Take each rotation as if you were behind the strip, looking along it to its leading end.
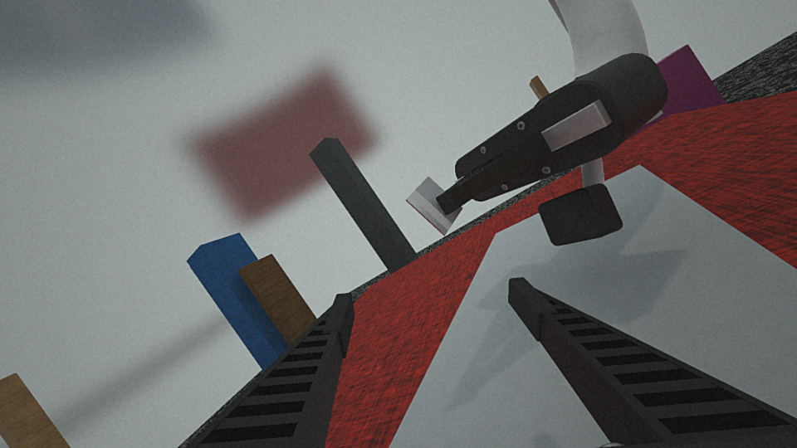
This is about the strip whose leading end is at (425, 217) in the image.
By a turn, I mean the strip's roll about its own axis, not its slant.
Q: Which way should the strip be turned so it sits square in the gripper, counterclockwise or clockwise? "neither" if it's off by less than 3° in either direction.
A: Counterclockwise
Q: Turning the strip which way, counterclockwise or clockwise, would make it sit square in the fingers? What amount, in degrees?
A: 8° counterclockwise
